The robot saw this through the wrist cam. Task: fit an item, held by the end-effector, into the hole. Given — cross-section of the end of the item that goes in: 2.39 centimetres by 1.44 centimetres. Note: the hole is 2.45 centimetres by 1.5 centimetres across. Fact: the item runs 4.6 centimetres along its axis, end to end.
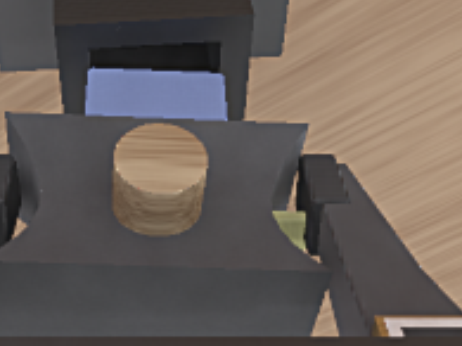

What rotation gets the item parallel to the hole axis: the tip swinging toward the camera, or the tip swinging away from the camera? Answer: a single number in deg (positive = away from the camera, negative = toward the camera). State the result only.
2

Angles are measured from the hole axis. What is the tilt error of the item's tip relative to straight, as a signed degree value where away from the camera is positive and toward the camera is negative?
-2°

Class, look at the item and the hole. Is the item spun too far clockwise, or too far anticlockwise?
clockwise

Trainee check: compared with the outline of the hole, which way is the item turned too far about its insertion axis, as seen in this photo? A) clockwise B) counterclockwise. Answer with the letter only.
A

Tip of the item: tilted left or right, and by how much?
Right by 5°

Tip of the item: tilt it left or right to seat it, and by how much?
Left by 5°

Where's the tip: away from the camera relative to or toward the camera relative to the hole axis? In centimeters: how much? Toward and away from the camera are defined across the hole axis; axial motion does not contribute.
Toward, 0.1 cm

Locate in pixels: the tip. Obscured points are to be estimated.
[154, 98]

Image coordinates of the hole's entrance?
[155, 75]

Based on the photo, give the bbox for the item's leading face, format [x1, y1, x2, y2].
[91, 68, 219, 126]

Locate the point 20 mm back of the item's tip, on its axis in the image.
[153, 182]

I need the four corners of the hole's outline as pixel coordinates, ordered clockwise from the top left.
[88, 48], [221, 41], [217, 100], [92, 108]

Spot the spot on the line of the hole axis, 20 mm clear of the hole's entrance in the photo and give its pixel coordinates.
[165, 151]

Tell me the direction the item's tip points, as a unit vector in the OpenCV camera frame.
[0.00, -0.73, 0.69]

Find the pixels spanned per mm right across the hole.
5.3

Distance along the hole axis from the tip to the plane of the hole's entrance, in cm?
0.7 cm

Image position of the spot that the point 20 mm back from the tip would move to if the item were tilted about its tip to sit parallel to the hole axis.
[164, 178]

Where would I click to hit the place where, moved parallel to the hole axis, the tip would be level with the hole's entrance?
[151, 74]
